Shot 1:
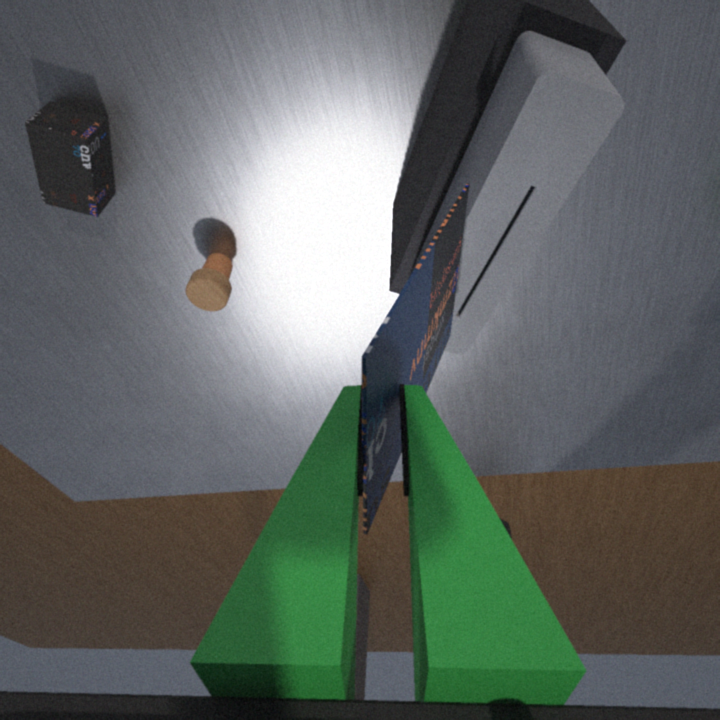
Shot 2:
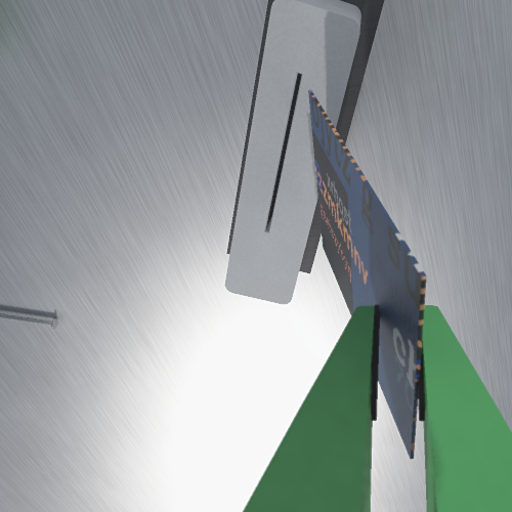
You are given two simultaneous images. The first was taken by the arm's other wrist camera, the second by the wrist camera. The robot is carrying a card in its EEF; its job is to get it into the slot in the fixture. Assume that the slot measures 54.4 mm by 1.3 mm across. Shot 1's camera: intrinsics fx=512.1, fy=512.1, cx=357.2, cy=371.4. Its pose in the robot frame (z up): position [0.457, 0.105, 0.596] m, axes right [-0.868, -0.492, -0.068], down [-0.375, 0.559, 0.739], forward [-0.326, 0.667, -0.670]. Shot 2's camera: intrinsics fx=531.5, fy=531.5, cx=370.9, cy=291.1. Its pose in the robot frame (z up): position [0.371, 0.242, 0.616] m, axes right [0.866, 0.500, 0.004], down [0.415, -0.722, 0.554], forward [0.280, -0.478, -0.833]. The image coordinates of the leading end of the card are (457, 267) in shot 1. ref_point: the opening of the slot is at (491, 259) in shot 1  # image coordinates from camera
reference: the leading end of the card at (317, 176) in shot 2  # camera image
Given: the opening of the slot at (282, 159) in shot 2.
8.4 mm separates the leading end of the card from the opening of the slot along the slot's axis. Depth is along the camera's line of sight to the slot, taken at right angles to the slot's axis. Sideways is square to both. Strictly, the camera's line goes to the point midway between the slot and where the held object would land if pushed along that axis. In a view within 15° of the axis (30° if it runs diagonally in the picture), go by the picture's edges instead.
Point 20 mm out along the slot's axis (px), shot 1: (498, 297)
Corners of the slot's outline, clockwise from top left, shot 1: (529, 189), (533, 190), (460, 315), (457, 314)
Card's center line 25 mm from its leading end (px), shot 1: (438, 307)
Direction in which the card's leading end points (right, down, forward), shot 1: [0.36, -0.61, 0.71]
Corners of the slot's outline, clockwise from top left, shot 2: (296, 76), (301, 77), (269, 230), (265, 229)
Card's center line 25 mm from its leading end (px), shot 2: (337, 218)
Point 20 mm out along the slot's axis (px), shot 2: (272, 183)
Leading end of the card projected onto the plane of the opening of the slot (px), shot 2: (319, 166)
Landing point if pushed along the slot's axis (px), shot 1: (456, 252)

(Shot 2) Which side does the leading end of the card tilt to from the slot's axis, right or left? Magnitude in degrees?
19 degrees left

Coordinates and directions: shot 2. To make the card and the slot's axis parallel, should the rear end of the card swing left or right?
Left

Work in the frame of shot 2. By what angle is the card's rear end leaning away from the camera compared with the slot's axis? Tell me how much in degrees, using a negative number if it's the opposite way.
1

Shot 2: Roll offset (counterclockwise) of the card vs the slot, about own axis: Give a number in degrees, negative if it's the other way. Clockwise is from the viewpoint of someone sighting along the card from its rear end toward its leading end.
18

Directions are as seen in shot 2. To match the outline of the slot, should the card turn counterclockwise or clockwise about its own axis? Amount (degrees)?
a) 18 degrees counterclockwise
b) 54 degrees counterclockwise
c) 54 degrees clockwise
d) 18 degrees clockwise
d

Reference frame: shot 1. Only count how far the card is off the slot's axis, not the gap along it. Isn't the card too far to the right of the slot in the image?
No

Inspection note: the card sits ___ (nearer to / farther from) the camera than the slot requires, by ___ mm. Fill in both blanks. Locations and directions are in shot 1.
Nearer to, 5.6 mm

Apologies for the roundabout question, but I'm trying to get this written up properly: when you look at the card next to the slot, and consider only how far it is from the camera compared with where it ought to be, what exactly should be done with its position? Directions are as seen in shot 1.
Move it farther from the camera
